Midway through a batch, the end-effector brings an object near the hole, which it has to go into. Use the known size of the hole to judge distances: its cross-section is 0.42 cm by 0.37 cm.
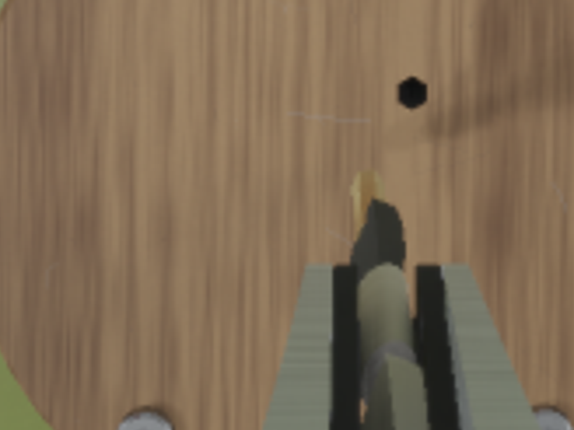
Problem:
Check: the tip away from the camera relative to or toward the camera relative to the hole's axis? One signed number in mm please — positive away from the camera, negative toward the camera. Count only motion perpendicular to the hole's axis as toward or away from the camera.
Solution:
+6.9

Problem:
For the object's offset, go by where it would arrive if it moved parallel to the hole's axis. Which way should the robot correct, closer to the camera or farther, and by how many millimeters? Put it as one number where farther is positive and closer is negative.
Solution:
-6.9 mm

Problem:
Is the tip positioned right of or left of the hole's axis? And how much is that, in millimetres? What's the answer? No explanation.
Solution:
left, 6.0 mm

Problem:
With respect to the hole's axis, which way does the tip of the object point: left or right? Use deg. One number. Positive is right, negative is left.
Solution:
-1

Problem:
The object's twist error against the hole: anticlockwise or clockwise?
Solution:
The twist error is clockwise.

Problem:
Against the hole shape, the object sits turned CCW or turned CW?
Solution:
CW
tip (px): (367, 183)
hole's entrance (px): (412, 93)
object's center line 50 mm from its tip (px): (389, 390)
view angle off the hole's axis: 17 degrees
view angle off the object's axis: 19 degrees
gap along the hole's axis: 9.5 mm
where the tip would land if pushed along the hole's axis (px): (366, 155)
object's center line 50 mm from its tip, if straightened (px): (376, 399)
